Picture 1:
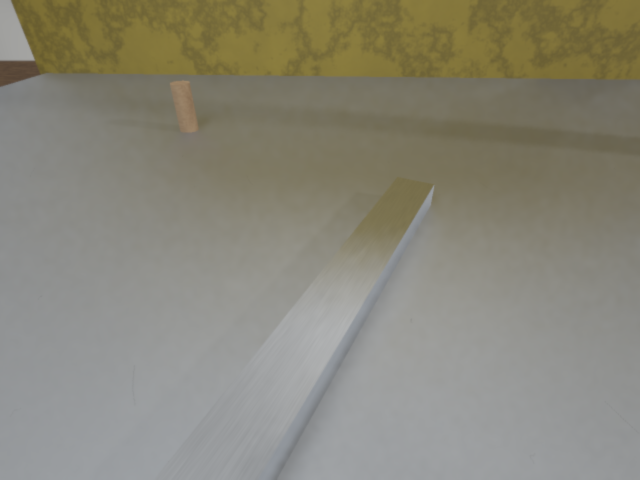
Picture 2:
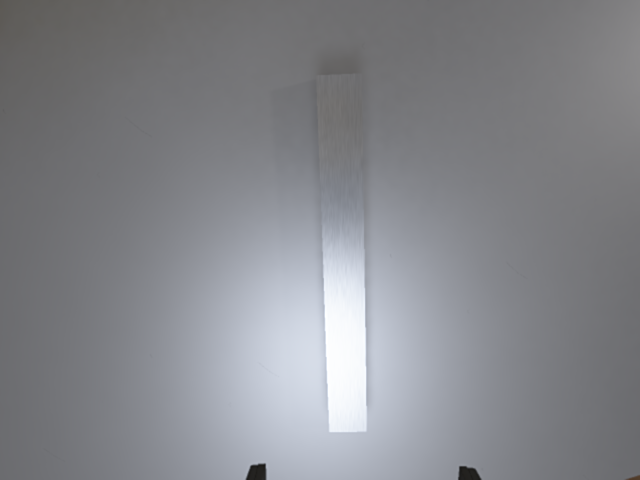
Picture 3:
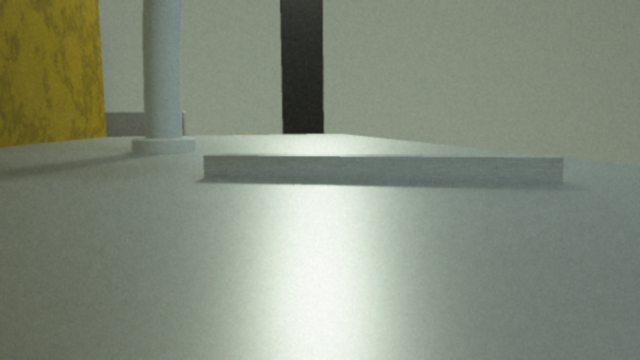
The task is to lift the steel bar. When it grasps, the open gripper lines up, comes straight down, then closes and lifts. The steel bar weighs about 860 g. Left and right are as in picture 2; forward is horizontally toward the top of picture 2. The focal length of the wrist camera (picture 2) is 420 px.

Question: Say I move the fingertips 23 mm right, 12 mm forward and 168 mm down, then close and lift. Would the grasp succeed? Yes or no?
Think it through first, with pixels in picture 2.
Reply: Open fingertips: (334, 269) and (421, 269)
Their height above the table: 4 mm
Way in: a finger hits the steel bar at (332, 281).
Answer: No

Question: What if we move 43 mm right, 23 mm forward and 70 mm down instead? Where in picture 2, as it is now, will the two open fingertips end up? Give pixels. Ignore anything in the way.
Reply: (382, 313) and (512, 314)
